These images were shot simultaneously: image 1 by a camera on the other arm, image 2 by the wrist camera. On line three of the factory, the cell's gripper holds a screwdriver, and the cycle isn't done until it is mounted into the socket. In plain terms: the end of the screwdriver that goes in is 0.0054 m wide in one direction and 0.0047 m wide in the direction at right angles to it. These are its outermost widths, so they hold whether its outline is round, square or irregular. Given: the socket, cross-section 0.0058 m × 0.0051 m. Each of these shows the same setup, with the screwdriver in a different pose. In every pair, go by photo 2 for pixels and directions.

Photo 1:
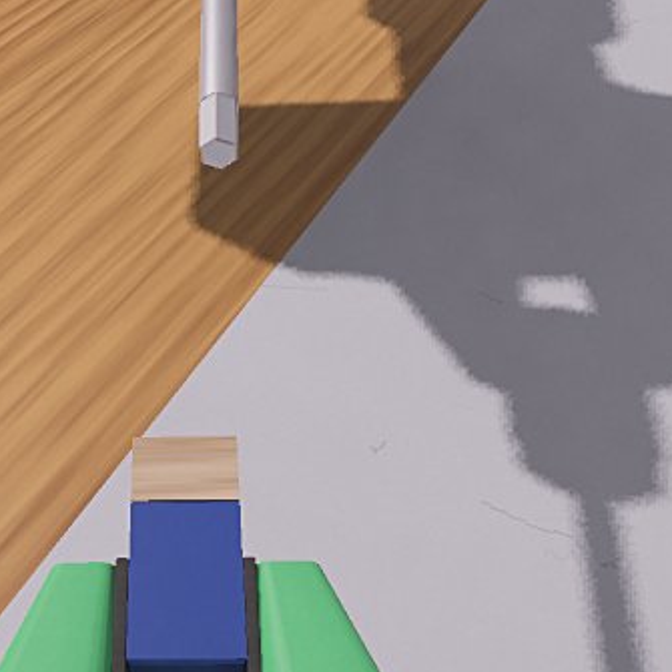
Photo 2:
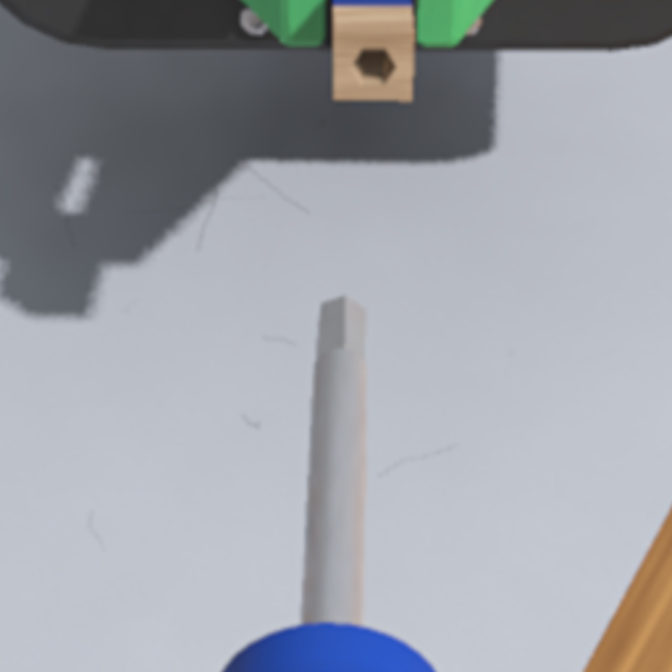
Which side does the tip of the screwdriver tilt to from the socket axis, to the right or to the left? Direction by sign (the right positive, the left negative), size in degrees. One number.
2
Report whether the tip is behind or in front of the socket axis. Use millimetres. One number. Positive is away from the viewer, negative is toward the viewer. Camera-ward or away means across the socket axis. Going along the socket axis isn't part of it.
1.8
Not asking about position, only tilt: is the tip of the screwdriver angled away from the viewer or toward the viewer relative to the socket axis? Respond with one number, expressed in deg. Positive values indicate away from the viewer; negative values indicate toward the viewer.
1
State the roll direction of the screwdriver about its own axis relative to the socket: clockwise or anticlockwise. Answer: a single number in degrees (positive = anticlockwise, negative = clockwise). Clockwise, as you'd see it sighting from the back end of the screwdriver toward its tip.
21
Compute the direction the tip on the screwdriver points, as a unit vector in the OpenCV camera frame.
[0.01, -0.65, 0.76]
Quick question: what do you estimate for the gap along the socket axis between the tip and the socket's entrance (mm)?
52.2

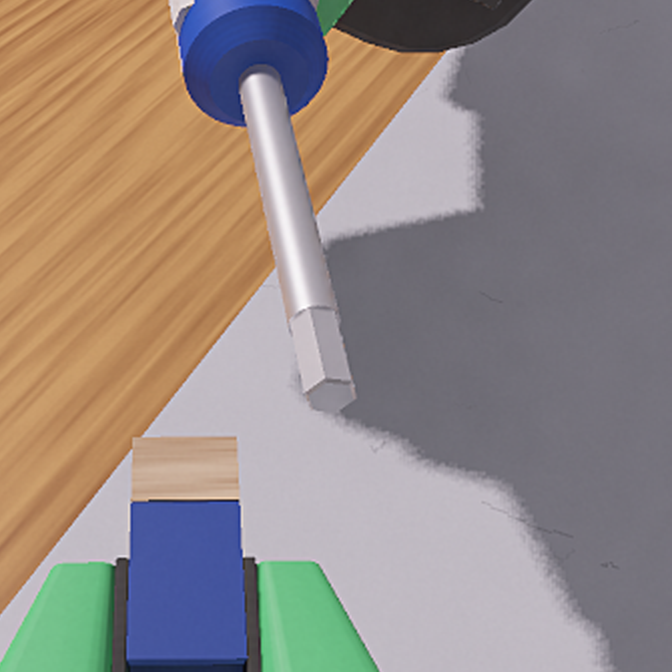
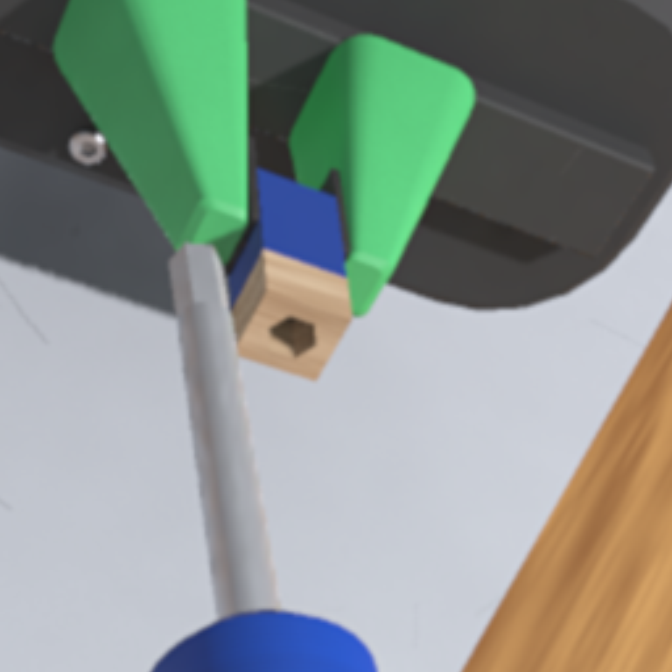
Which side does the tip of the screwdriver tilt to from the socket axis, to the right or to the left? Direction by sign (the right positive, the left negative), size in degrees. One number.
-4
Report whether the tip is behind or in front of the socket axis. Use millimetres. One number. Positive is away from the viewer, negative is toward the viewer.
-12.4
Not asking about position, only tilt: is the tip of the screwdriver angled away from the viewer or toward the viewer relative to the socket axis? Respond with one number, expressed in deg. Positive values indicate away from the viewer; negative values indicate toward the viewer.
-2
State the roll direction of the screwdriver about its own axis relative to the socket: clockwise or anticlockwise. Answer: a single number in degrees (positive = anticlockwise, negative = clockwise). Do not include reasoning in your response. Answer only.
14
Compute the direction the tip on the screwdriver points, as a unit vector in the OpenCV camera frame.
[-0.16, -0.71, 0.68]
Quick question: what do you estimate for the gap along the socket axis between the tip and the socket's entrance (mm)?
2.8

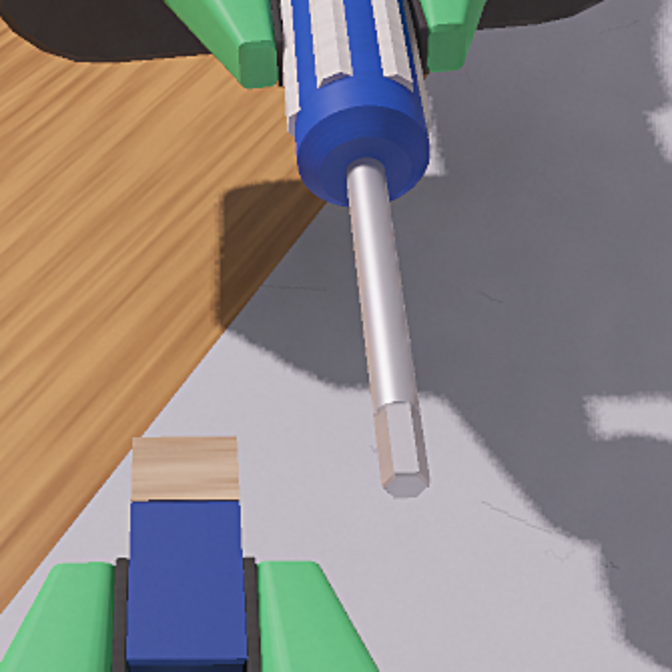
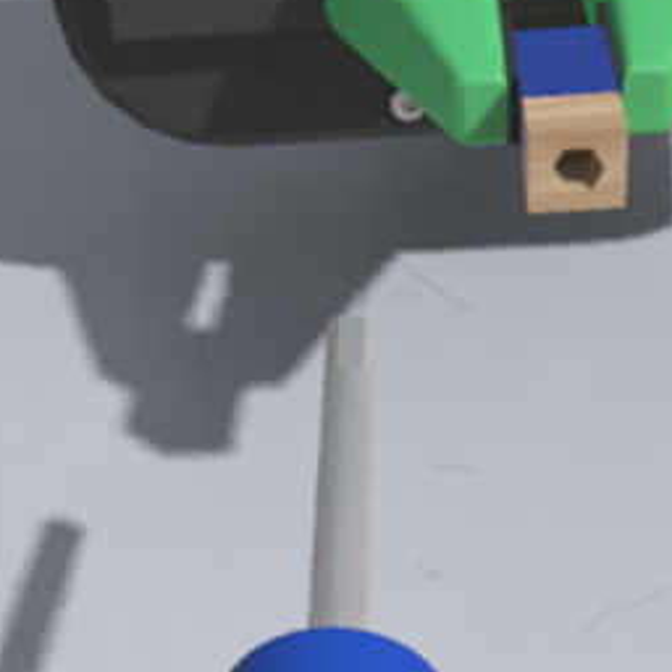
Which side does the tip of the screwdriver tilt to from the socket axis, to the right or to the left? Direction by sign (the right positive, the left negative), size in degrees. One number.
1
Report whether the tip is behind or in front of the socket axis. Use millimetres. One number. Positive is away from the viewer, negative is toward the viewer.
12.2
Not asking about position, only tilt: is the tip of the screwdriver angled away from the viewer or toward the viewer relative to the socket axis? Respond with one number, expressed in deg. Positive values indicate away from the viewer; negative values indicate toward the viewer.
2
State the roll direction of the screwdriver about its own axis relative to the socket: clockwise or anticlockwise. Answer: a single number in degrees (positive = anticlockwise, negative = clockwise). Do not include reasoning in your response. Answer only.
-5
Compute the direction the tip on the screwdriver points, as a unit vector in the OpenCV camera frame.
[0.02, -0.63, 0.77]
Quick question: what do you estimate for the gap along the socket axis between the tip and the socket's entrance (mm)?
7.4

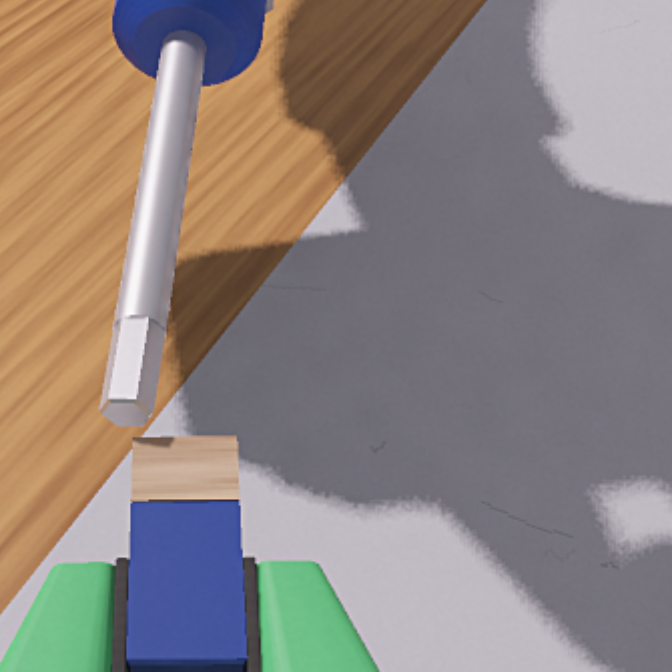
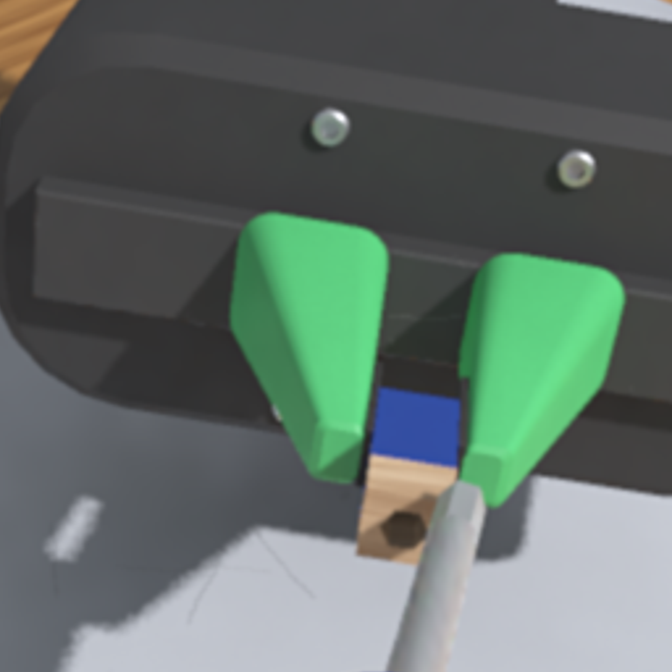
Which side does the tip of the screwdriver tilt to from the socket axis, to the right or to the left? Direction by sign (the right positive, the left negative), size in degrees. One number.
6
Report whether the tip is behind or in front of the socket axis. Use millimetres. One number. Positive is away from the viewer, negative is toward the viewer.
-5.4
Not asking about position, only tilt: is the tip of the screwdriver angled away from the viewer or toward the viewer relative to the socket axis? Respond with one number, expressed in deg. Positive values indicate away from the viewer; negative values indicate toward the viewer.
9
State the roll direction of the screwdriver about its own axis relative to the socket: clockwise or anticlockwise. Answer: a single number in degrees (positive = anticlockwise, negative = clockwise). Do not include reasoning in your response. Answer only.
-6
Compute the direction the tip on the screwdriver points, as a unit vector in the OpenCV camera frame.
[0.16, -0.41, 0.90]
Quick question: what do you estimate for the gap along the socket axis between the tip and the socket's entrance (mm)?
1.5

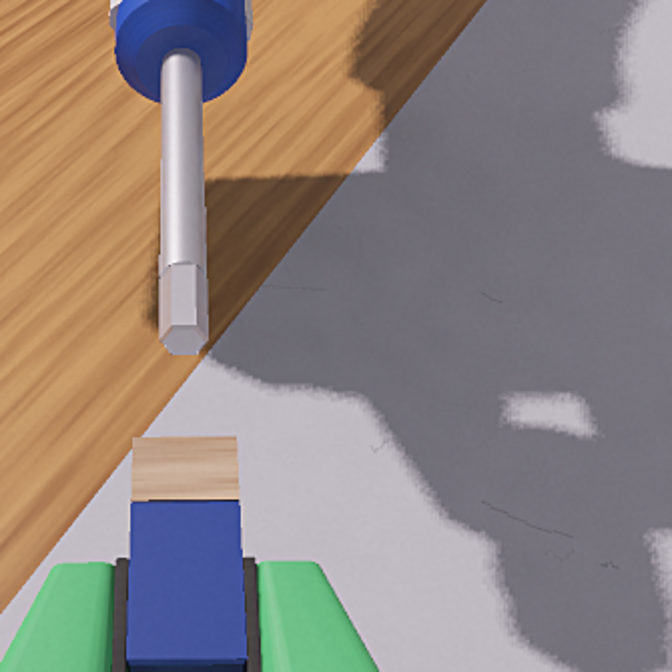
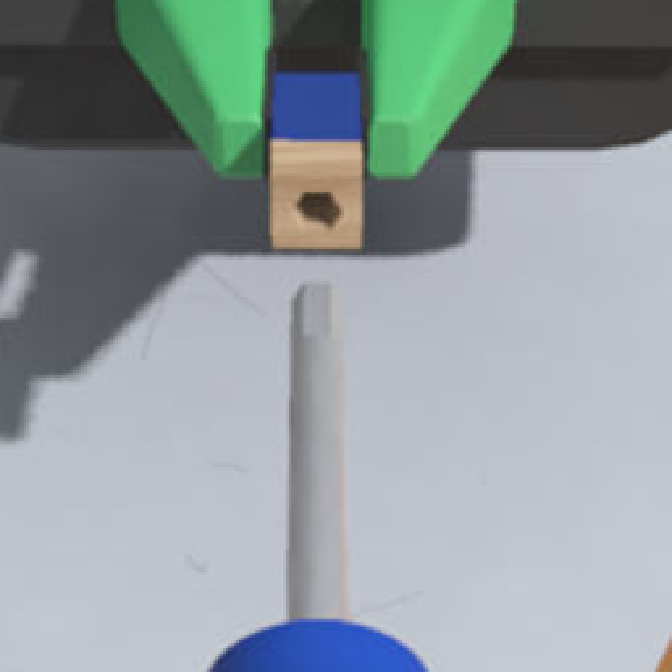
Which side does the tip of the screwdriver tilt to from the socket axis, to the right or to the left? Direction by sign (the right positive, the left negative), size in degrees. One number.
0
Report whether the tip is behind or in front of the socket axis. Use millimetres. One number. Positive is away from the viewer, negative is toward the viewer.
0.0
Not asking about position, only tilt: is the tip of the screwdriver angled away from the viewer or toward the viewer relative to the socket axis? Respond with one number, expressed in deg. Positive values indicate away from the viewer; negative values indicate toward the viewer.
0
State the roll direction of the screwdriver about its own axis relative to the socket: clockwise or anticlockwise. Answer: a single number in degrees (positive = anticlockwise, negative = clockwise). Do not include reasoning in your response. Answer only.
0
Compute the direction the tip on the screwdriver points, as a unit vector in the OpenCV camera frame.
[-0.02, -0.67, 0.74]
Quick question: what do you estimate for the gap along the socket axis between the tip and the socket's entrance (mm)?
16.9

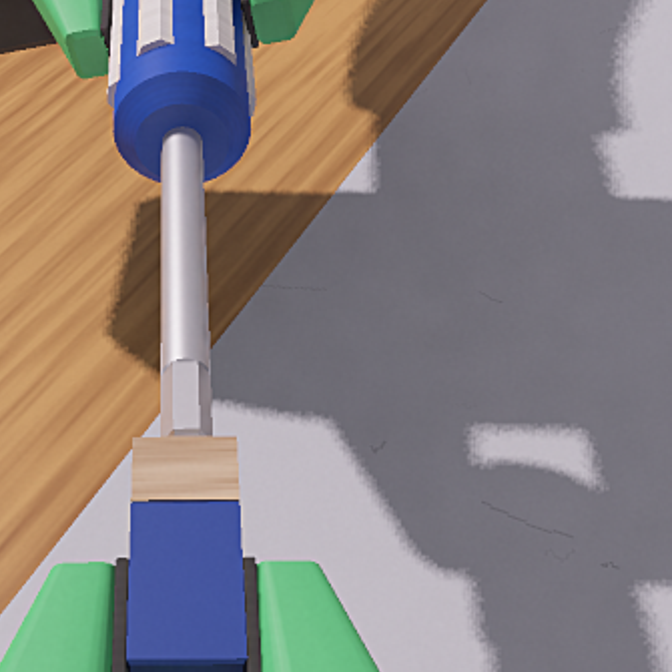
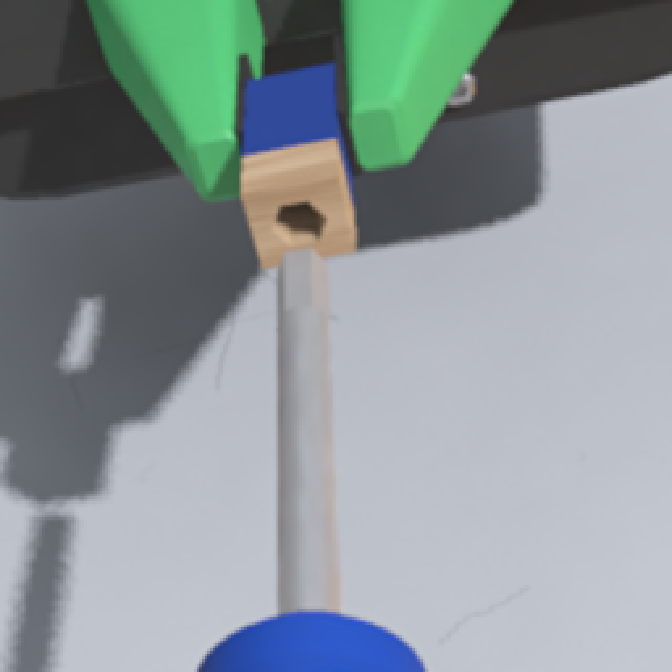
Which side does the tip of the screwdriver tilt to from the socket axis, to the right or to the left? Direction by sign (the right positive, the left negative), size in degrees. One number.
-1
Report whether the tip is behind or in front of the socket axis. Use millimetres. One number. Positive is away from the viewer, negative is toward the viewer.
2.2
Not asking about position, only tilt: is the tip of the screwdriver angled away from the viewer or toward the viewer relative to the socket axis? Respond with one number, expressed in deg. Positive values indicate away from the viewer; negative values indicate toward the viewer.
-2
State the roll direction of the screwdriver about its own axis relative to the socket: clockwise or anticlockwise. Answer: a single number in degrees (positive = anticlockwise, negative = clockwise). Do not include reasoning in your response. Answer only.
-1
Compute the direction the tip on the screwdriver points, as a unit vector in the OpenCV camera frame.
[-0.04, -0.71, 0.70]
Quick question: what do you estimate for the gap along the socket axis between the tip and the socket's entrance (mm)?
4.4
